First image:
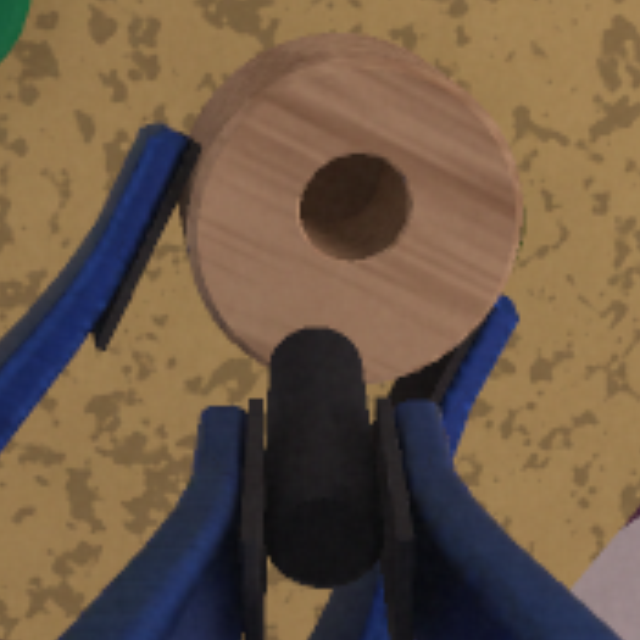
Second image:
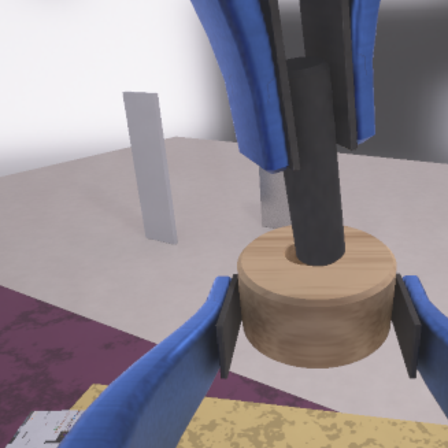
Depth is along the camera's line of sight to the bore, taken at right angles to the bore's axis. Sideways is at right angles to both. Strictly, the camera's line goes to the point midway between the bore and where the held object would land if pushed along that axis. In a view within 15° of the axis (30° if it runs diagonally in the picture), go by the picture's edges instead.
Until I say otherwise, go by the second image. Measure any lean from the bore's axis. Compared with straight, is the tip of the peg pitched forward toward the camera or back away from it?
The tip is pitched back away from the camera.

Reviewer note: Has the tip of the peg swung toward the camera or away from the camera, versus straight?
The tip has swung 4° away from the camera.

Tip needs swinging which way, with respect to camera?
Toward the camera.

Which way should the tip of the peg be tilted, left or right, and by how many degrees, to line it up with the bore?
Left, 6 degrees

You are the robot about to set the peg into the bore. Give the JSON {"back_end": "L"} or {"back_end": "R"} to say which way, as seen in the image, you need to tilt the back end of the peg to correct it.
{"back_end": "R"}

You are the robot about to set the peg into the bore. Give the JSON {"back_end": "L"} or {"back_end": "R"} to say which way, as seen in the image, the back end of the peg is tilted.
{"back_end": "L"}

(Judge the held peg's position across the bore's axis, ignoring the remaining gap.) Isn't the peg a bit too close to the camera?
Yes

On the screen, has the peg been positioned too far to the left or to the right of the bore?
It has been positioned too far to the right.
